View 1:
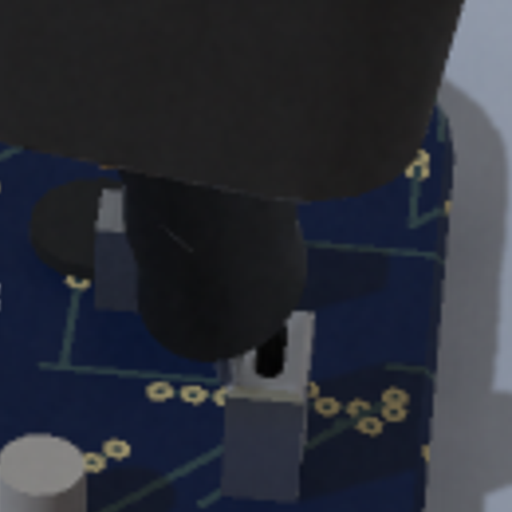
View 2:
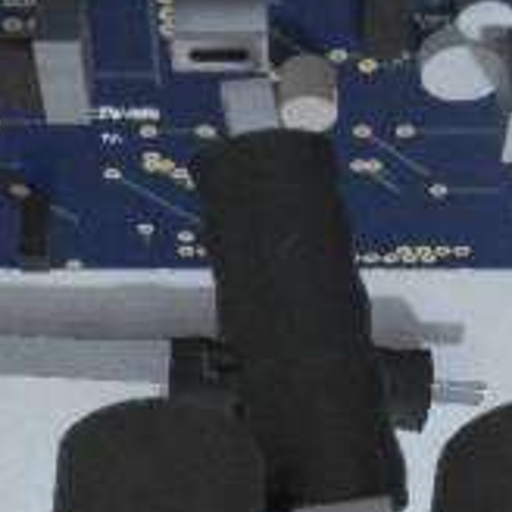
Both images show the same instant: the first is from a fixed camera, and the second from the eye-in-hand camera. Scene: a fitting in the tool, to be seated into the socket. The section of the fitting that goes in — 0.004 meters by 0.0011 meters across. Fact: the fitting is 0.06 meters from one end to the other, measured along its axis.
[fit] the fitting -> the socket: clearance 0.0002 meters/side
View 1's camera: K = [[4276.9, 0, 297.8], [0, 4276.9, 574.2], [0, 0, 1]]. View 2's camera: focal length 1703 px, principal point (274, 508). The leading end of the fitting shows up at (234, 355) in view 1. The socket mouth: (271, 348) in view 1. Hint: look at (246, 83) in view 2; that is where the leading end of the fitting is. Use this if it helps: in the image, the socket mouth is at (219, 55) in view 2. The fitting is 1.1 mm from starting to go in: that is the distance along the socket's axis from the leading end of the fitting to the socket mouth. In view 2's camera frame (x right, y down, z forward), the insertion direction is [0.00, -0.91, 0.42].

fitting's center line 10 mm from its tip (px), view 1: (214, 228)
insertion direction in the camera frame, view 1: [-0.05, 0.71, 0.71]
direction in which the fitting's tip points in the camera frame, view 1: [0.08, 0.57, 0.82]
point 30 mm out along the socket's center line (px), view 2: (213, 429)
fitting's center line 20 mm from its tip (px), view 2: (298, 334)
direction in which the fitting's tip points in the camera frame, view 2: [-0.18, -0.93, 0.31]
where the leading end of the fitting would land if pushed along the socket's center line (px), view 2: (246, 71)
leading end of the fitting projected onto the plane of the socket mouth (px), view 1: (233, 370)

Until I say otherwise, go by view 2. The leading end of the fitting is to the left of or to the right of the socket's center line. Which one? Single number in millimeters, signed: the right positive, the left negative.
+2

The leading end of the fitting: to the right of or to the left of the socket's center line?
right

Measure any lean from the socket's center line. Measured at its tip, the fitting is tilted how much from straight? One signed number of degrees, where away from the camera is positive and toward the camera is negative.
-6°

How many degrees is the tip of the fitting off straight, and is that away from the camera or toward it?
6°, toward the camera

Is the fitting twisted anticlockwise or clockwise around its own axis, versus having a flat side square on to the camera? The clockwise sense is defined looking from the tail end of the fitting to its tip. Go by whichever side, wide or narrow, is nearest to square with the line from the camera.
clockwise

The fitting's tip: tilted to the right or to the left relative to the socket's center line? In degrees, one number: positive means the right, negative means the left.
-11

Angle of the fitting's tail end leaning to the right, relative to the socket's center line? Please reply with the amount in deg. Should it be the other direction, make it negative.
+11

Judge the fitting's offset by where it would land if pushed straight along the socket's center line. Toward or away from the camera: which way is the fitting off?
Away from the camera

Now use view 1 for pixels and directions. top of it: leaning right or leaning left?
left

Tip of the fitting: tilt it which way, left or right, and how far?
7° to the left
